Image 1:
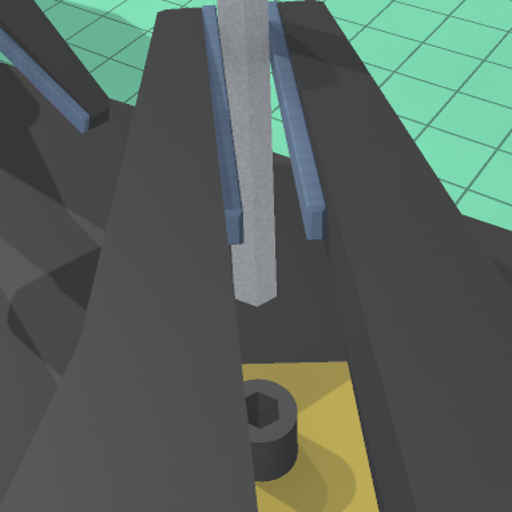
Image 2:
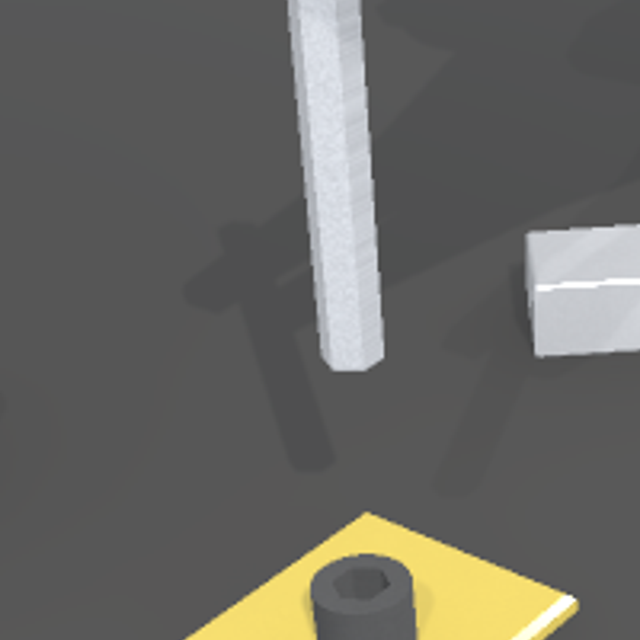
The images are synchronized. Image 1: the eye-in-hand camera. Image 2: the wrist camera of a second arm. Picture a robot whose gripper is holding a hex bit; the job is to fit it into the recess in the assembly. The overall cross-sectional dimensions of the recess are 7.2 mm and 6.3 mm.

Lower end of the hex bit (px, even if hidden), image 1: (254, 290)
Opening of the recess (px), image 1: (259, 409)
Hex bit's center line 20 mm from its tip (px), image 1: (250, 184)
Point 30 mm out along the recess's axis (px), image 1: (254, 269)
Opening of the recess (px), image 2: (361, 583)
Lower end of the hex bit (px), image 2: (353, 360)
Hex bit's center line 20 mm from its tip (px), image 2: (338, 179)
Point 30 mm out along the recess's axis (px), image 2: (334, 355)
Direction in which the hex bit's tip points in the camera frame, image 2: [0.05, 0.77, 0.64]
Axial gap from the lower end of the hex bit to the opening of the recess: 28.4 mm
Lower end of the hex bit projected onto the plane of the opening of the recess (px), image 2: (376, 573)
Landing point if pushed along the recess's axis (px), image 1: (259, 423)
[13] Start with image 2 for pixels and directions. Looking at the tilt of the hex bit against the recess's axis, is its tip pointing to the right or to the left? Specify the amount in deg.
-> 1 degree left
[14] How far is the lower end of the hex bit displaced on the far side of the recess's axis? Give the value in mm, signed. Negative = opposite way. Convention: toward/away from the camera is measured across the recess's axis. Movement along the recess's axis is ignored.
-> 1.7
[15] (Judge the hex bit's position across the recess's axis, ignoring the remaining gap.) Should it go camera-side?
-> Yes.
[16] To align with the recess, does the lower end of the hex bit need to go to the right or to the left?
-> Left
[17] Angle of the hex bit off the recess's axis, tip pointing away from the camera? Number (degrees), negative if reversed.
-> 0
